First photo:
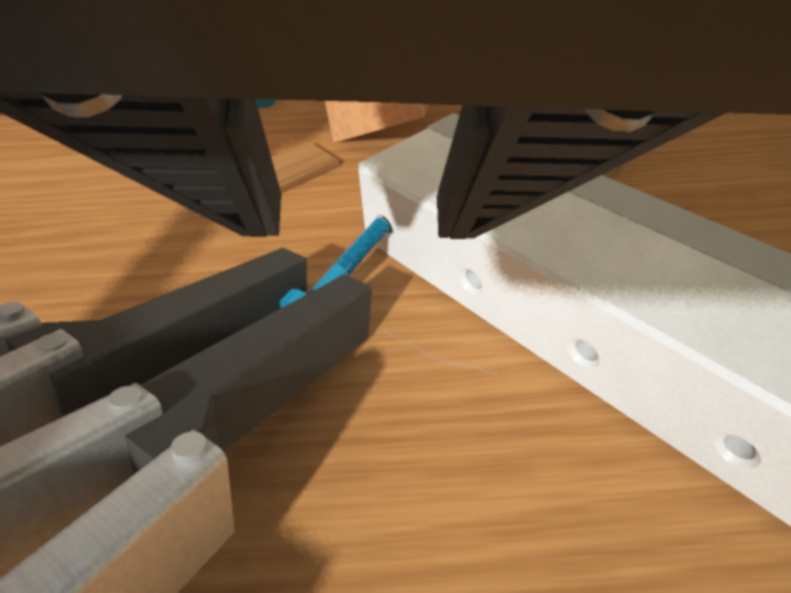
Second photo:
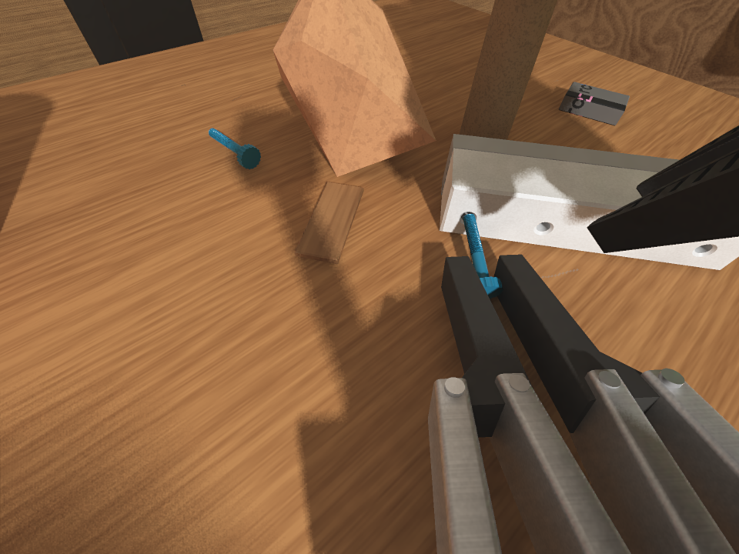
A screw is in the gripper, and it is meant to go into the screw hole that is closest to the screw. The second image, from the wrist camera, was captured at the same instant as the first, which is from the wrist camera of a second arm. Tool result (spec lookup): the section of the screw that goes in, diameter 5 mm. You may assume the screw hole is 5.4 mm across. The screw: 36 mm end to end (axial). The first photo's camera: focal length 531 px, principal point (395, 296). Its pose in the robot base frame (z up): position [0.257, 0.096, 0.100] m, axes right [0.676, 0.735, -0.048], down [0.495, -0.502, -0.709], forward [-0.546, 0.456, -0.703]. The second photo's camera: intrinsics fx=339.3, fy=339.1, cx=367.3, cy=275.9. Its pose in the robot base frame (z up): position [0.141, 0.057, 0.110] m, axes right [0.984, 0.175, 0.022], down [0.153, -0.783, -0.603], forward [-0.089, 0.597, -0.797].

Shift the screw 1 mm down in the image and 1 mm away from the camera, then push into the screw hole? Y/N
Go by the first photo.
No. Tilt the screw's tail end 15° up in the image and 3° away from the camera, pivoting on its leading end. Then make that move, and push it straight in.
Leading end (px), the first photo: (382, 223)
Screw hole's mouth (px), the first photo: (384, 226)
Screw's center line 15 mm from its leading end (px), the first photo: (349, 260)
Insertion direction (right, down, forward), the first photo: [0.74, -0.50, 0.46]
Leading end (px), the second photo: (468, 217)
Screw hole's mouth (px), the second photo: (467, 218)
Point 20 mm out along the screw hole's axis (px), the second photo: (467, 253)
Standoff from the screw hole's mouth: 1 mm
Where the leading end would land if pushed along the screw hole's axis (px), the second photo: (468, 216)
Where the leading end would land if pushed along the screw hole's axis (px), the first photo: (384, 222)
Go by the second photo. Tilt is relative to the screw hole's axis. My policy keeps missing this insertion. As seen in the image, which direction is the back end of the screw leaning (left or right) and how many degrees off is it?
Right, 10 degrees
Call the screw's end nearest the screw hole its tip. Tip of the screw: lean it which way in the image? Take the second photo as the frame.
Right
